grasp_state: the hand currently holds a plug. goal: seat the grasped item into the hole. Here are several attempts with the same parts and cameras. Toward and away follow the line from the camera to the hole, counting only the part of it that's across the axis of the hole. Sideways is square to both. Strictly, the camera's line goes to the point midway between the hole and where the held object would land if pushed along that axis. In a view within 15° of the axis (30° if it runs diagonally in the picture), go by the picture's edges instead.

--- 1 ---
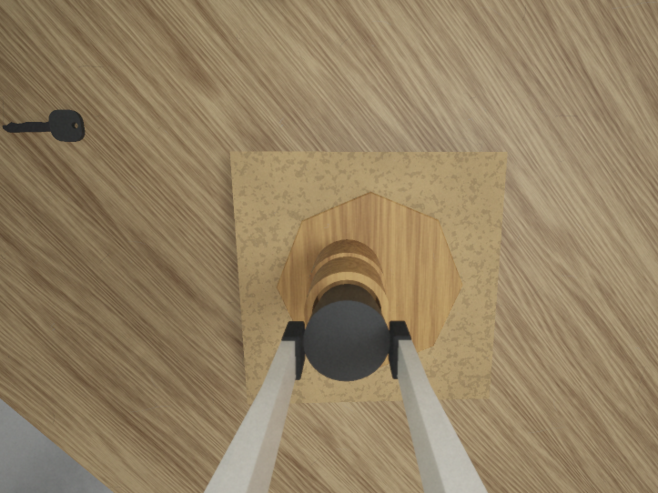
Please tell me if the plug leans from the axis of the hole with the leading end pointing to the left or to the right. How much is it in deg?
0°

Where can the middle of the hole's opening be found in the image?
(347, 313)

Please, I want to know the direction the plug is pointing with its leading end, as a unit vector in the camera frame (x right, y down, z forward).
[-0.04, -0.21, 0.98]

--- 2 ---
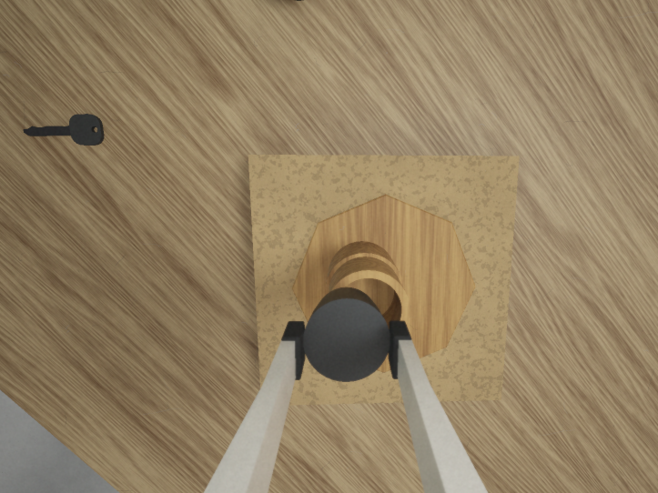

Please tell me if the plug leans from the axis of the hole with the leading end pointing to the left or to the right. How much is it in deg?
left, 1°

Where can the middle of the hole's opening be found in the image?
(367, 311)

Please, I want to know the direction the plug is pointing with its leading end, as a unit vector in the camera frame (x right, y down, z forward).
[-0.05, -0.14, 0.99]

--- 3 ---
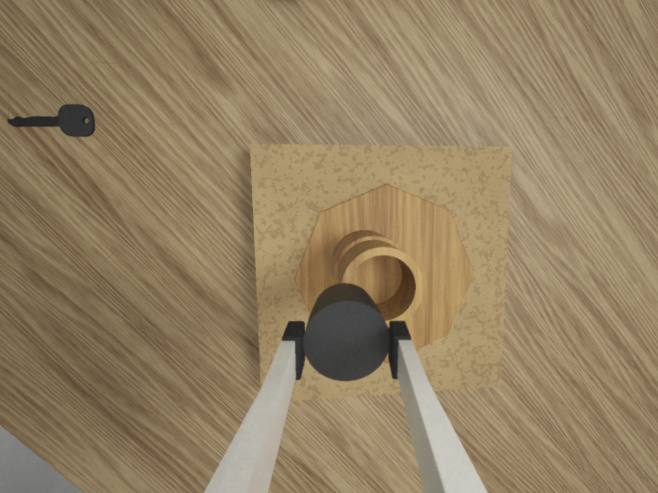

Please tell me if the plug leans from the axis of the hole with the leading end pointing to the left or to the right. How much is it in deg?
right, 4°

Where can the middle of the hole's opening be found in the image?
(382, 288)

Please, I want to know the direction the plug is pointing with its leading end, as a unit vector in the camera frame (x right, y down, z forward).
[-0.09, -0.23, 0.97]

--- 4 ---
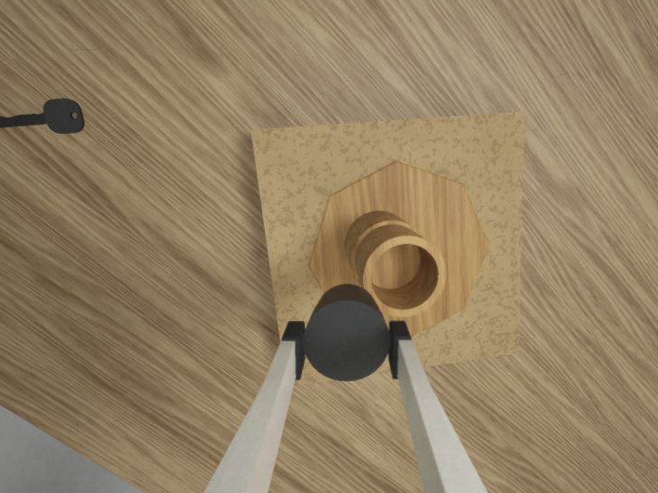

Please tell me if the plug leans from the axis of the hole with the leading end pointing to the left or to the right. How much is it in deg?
right, 5°

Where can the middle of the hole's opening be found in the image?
(405, 277)

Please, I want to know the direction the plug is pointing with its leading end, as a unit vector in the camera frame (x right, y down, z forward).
[-0.04, -0.21, 0.98]

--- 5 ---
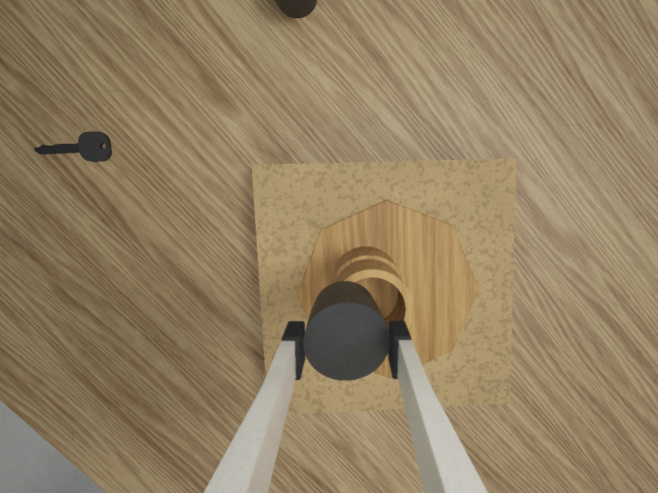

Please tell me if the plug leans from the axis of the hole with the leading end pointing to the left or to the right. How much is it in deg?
left, 2°

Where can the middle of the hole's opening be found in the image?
(372, 310)

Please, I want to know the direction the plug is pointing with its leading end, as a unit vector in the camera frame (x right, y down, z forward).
[-0.08, -0.27, 0.96]
